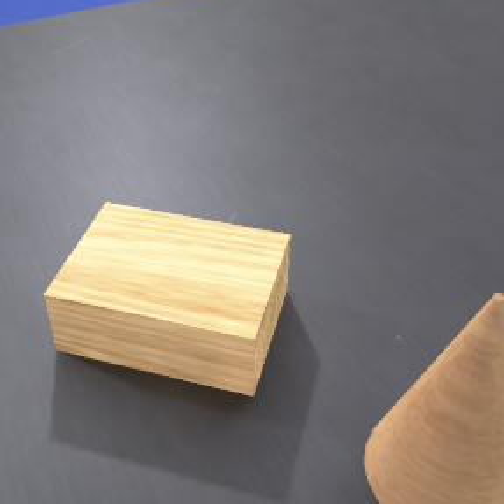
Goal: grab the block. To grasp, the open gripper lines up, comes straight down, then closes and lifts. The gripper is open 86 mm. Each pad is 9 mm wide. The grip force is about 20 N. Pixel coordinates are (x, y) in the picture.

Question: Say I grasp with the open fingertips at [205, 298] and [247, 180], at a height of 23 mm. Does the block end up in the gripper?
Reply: No
